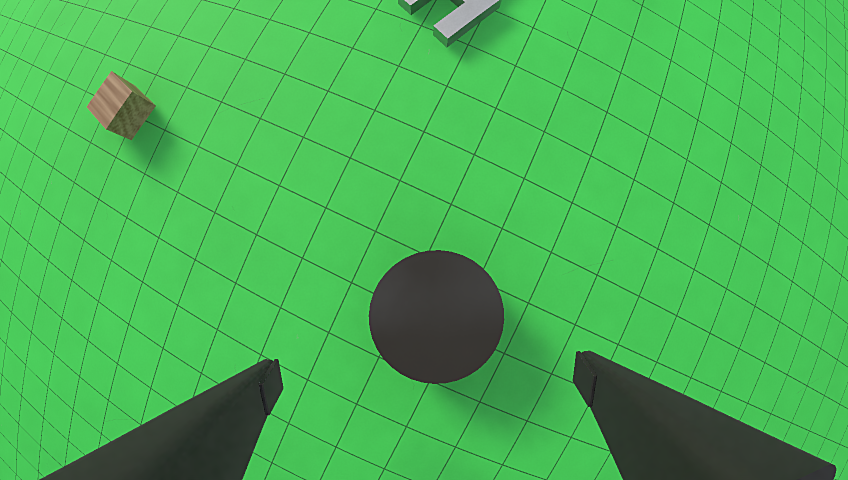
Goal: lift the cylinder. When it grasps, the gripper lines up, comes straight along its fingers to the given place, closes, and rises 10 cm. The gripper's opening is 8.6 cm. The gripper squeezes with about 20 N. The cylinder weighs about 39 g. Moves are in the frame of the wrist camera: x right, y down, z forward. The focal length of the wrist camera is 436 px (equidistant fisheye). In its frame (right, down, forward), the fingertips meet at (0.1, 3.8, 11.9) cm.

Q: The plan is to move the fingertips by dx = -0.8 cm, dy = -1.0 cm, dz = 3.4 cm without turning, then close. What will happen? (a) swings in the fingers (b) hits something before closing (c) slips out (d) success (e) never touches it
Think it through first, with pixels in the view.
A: Open fingertips: (289, 319) and (524, 314)
Their height above the table: 1.3 cm
Way in: clear.
The fingers overlap it by 1.8 cm from their tips.
Width at the pads: 4.3 cm
Once gripped, the pads press on it head-on.
Weight: about 39 g
Center of mass: (435, 313)
The pads can hold that.
Answer: d
